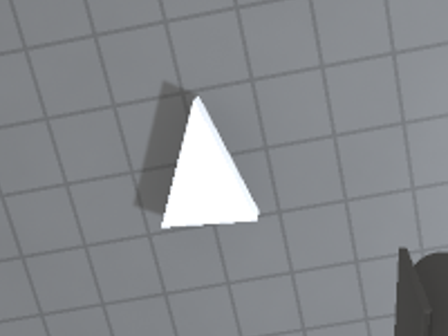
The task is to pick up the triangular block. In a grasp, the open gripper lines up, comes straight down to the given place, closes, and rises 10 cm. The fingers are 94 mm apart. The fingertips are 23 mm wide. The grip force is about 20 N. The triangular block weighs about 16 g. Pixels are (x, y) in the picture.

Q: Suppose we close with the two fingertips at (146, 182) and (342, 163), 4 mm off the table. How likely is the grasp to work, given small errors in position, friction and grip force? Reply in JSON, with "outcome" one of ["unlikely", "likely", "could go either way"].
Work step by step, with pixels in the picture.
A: Way in: clear.
The fingers overlap it by 9 mm from their tips.
Width at the pads: 39 mm
Once gripped, the pads press on it about 20° from head-on.
Weight: about 16 g
Center of mass: (206, 180), 1 mm horizontally from the middle of where it's gripped
The pads can hold that.
Answer: {"outcome": "likely"}
